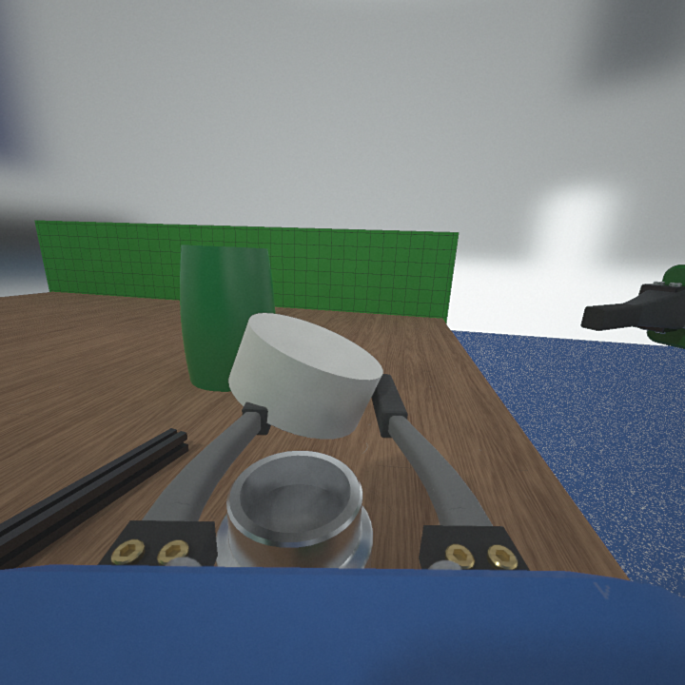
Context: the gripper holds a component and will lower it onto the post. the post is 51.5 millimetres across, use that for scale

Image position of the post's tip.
x=296, y=487
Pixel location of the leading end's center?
x=296, y=396
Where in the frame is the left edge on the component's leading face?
x=229, y=375
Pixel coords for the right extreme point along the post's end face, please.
x=358, y=484
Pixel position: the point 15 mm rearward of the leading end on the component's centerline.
x=308, y=366
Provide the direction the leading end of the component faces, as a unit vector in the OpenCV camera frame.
[-0.39, 0.88, 0.26]
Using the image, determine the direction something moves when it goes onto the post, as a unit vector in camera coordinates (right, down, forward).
[-0.04, 0.96, 0.28]
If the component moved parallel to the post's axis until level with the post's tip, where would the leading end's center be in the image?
x=296, y=452
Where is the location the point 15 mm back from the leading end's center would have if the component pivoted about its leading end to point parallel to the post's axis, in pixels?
x=296, y=363
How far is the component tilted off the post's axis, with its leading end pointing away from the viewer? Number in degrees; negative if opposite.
3.1
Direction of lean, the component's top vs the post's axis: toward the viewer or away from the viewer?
toward
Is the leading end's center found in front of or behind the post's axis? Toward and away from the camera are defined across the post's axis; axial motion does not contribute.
behind
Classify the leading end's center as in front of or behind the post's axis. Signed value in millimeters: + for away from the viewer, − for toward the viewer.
24
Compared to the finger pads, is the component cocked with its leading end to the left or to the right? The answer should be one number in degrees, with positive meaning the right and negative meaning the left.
-20.6
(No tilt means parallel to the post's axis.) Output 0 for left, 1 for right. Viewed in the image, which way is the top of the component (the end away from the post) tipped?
1
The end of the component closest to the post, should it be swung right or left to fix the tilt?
It should be swung right.
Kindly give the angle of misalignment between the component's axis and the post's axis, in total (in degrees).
20.6
